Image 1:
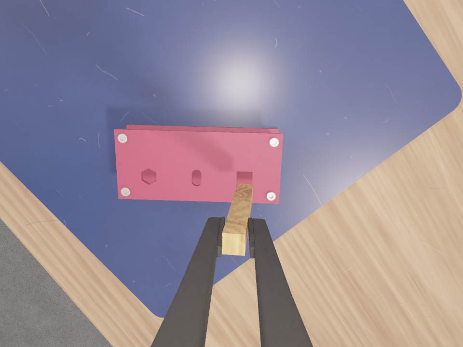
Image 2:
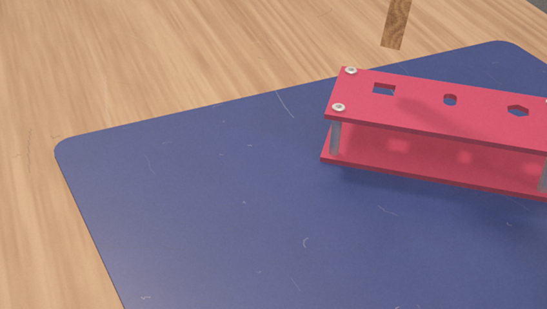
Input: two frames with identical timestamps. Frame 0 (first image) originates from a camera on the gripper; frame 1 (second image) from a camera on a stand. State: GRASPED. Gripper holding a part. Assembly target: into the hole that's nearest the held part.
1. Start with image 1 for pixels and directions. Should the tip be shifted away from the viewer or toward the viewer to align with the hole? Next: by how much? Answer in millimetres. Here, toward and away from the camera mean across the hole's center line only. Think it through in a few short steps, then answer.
Image 1: tip at (244, 191), hole at (244, 179)
Image 2: tip at (390, 43), hole at (384, 88)
Let g be the gap along the axis, d the offset away from image 1's camera, and s the offset to the right in image 1
s ≈ 0.0 mm
In image 1 it looks 7.3 mm out along the axis: 0.27 g + 0.96 d = 7.3
In image 2 it looks 21.3 mm out along the axis: 0.86 g + 0.5 d - 0.01 s = 21.3
Solving: g = 24.3 mm, d = 0.8 mm
Answer: toward, 0.8 mm

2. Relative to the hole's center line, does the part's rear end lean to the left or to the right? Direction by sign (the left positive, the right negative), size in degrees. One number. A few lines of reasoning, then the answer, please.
Tip at (244, 191)
50 mm back along its center line: (237, 224)
If it were straight, that would be at (246, 224)
The difference has a component of 8.4 px to the left
At about 2.19 px/mm, that's 8.4 / 2.19 = 3.8 mm
Its rear end leans asin(3.8 / 50) = 4° that way, so its tip points to the right
Answer: 4

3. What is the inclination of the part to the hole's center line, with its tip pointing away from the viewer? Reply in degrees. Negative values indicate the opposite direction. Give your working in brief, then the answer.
Tip at (244, 191)
50 mm back along its center line: (237, 224)
If it were straight, that would be at (246, 224)
The difference has a component of 0.1 px toward the viewer
At about 2.03 px/mm, that's 0.1 / 2.03 = 0.0 mm
Its rear end leans asin(0.0 / 50) = 0° that way
Answer: 0

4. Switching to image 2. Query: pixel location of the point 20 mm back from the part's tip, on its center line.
(400, 5)

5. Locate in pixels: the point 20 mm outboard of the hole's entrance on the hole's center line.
(389, 52)

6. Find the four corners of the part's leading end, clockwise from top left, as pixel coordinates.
(382, 37), (401, 41), (399, 50), (379, 46)

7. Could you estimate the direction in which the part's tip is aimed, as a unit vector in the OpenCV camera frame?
[-0.12, 0.79, 0.60]

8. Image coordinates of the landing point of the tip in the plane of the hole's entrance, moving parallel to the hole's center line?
(384, 88)

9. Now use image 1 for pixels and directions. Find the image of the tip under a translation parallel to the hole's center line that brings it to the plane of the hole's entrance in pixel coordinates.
(244, 180)
